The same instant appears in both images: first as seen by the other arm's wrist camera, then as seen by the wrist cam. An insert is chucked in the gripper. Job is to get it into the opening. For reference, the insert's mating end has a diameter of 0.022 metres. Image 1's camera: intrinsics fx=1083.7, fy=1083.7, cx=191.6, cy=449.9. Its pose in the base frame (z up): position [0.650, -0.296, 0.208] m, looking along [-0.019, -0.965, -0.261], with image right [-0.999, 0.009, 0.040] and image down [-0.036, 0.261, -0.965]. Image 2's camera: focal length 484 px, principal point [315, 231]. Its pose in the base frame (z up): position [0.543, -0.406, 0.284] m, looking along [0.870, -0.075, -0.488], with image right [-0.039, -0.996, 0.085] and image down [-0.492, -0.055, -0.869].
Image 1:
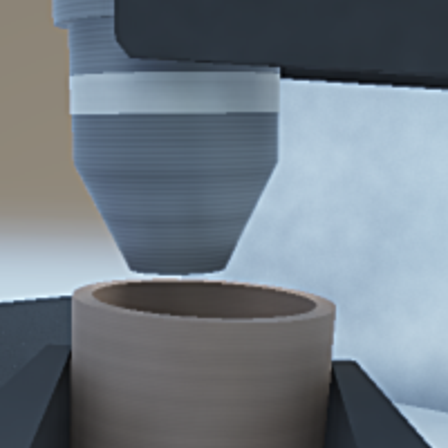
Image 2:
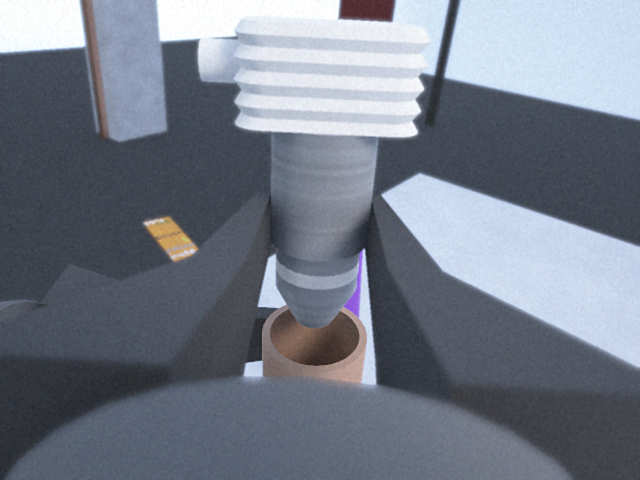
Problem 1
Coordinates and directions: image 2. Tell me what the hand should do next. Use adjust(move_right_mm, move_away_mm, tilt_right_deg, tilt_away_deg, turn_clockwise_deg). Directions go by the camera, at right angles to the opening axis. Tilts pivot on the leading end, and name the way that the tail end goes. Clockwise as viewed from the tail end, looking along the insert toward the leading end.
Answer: adjust(0.5, -3.1, 0, -3, 0)
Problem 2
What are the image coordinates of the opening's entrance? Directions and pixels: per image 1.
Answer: [204, 298]
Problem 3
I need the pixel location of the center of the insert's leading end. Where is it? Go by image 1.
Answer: [177, 268]
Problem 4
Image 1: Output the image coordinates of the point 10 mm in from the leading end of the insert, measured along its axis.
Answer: [176, 175]
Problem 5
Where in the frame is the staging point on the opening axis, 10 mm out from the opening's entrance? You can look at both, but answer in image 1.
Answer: [209, 206]
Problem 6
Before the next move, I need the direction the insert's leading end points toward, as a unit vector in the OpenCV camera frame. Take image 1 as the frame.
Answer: [0.01, 0.96, 0.29]
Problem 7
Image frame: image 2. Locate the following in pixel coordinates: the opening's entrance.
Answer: [314, 332]
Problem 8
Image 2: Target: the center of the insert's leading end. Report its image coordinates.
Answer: [313, 316]
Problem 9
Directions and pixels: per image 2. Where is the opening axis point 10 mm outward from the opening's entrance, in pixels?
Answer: [316, 304]
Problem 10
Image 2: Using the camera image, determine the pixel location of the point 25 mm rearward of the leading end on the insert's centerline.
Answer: [318, 238]
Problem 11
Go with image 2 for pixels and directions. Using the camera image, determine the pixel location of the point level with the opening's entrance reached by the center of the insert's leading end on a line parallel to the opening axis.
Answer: [313, 325]
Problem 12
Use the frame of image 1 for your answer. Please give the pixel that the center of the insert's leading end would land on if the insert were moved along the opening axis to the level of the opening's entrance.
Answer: [176, 297]
